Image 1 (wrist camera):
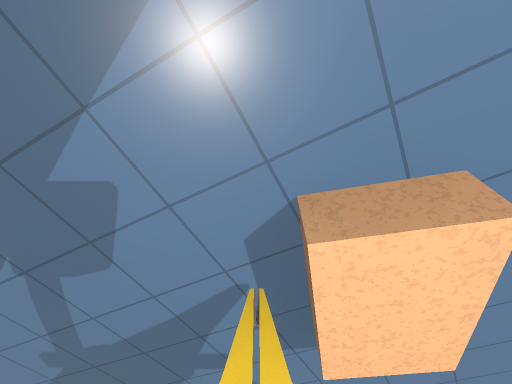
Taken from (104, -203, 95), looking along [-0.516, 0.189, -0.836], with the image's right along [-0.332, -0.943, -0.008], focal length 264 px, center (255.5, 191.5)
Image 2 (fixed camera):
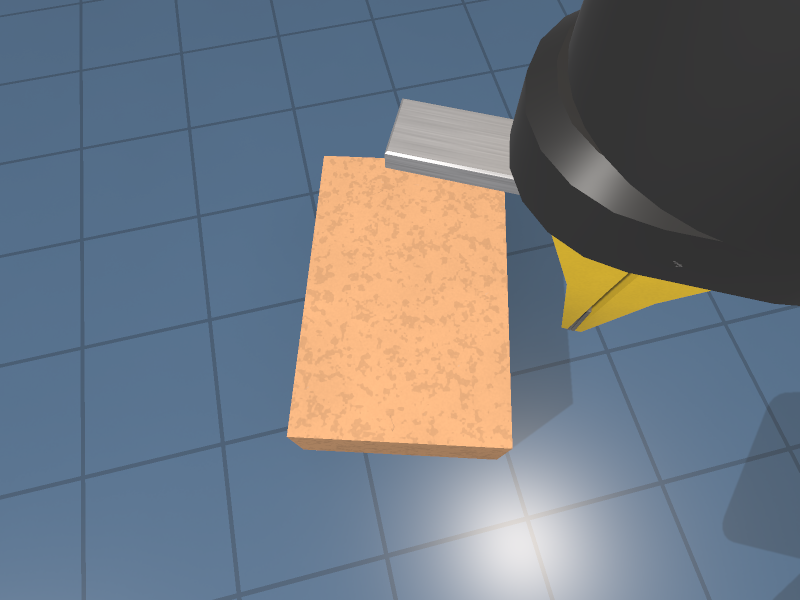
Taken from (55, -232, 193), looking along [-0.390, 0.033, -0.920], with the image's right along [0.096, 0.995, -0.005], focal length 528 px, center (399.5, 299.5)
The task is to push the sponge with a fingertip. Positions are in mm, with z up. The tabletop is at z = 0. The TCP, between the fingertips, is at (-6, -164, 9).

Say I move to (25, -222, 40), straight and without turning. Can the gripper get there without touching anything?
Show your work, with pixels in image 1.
Path of the gripper's tip: (256, 290) to (398, 277)
Height above the table: 9 mm to 40 mm
After 30 mm, a finger hits the sponge at (314, 298).
Answer: No

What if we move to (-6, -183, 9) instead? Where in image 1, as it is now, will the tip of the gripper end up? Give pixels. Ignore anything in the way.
(292, 282)
